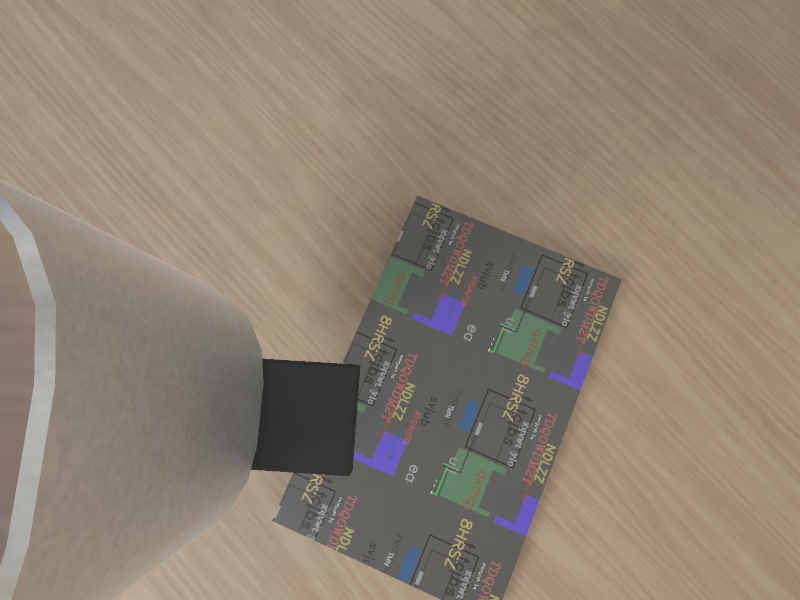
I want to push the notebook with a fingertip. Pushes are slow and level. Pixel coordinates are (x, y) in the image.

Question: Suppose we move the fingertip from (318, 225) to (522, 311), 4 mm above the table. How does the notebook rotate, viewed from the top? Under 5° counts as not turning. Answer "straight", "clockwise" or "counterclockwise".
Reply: clockwise
